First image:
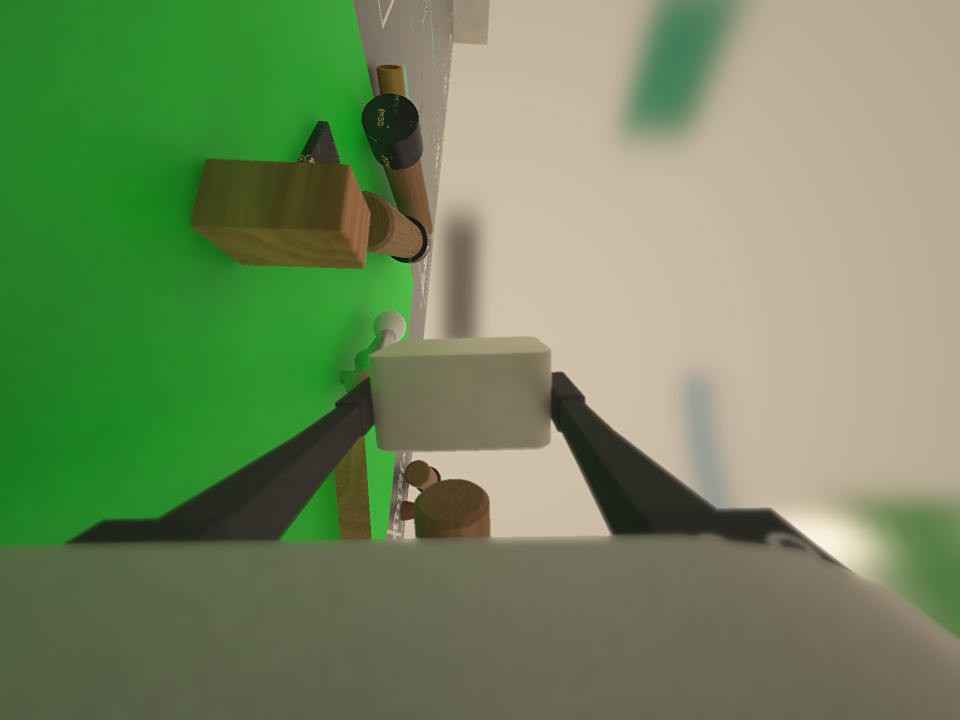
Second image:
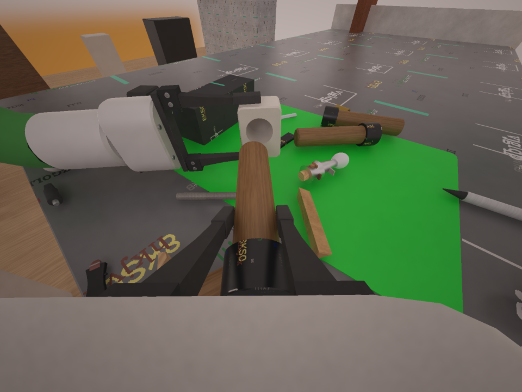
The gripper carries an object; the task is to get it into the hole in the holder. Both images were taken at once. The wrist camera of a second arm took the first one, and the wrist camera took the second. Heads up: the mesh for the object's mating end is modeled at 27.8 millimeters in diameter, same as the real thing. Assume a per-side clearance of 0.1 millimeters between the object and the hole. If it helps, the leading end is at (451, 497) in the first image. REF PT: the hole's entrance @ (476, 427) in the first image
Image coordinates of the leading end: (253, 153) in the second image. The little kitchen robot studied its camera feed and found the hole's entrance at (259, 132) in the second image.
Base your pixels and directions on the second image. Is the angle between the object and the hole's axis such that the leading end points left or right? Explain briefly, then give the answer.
Leading end at (253, 153)
50 mm back along its center line: (254, 188)
If it were straight, that would be at (251, 188)
The difference has a component of 2.8 px right
At about 1.29 px/mm, that's 2.8 / 1.29 = 2.2 mm
Its back end leans asin(2.2 / 50) = 3° that way, so its leading end points left
Answer: left
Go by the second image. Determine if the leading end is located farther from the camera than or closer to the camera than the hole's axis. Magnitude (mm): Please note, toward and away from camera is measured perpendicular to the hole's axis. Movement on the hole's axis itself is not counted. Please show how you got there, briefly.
The second image: leading end at (253, 153), hole at (259, 132)
The first image: leading end at (451, 497), hole at (476, 427)
Let g be the gap along the axis, d the offset away from the second image's camera, and s the offset to the right in the second image
s ≈ -5.3 mm
In the second image it looks 19.5 mm out along the axis: 0.43 g + 0.9 d + 0.03 s = 19.5
In the first image it looks 24.5 mm out along the axis: 0.93 g + 0.02 d - 0.37 s = 24.5
Solving: g = 24.0 mm, d = 10.4 mm
Answer: farther, 10.4 mm
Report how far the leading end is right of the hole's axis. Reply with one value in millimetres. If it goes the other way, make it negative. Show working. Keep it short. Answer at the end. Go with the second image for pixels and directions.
Leading end at (253, 153), hole at (259, 132)
Gap along the axis ≈ 24.0 mm
Pushed straight in, it lands at (254, 141)
Its miss has a component of 5.0 px left
Scale that way ≈ 0.95 px/mm
Offset = 5.0 / 0.95 = 5.3 mm
Answer: -5.3
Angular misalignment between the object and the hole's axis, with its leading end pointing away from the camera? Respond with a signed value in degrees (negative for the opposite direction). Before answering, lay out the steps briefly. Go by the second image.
Leading end at (253, 153)
50 mm back along its center line: (254, 188)
If it were straight, that would be at (251, 188)
The difference has a component of 0.1 px closer to the camera
At about 0.94 px/mm, that's 0.1 / 0.94 = 0.1 mm
Its back end leans asin(0.1 / 50) = 0° that way
Answer: 0
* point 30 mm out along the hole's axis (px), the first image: (479, 501)
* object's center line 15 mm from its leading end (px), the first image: (453, 533)
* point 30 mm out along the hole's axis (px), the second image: (259, 147)
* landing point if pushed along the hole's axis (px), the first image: (448, 435)
